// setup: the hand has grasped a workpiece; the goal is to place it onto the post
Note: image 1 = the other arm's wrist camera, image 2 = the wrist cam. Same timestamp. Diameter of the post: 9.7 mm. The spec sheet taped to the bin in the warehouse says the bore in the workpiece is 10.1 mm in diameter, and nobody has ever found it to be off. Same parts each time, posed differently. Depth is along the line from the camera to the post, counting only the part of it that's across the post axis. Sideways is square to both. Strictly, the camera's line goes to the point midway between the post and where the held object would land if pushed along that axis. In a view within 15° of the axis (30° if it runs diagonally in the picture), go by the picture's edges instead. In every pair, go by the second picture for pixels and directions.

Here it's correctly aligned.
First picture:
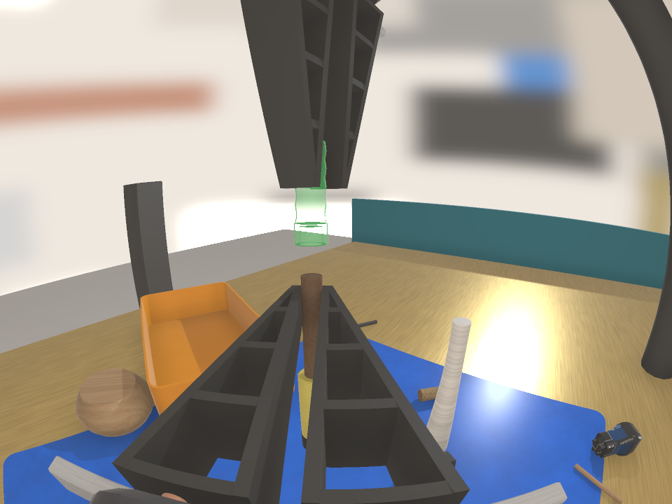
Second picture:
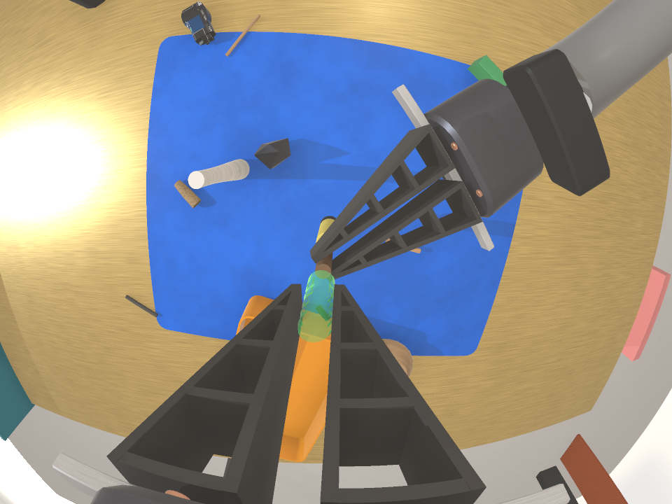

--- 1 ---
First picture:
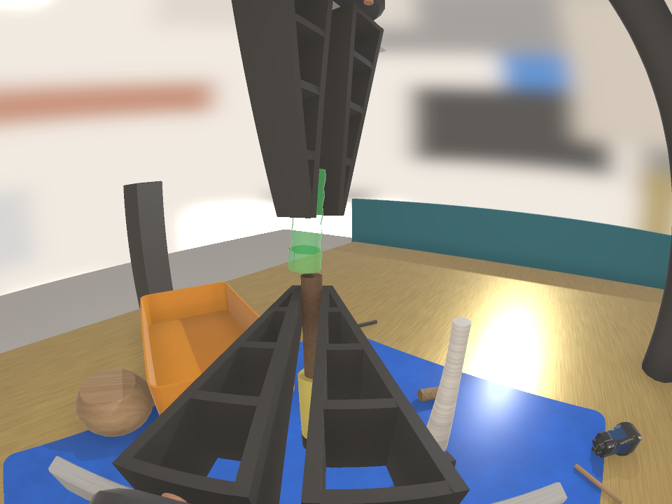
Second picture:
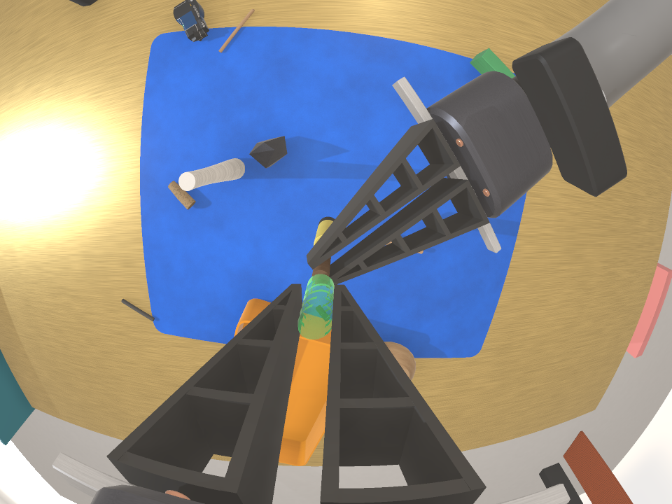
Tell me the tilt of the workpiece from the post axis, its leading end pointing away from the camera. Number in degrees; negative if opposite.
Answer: 6

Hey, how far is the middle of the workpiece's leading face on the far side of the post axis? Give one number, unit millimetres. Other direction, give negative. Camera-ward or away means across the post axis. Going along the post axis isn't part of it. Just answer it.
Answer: 3.8

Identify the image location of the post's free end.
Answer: (320, 278)

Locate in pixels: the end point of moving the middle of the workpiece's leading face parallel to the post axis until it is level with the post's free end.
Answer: (321, 284)

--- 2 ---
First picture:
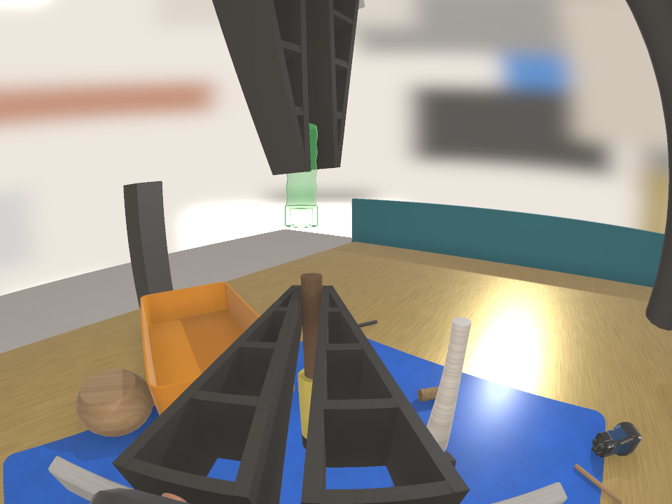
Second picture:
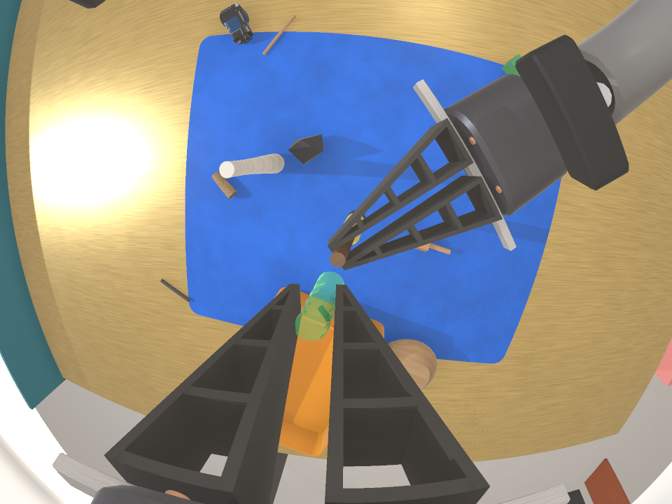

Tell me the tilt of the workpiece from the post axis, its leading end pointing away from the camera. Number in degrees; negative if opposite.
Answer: 1

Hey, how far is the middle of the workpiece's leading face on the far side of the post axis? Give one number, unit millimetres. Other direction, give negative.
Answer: 5.0

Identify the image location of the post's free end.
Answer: (337, 259)

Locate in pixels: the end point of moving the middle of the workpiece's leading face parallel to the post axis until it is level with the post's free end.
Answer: (337, 268)
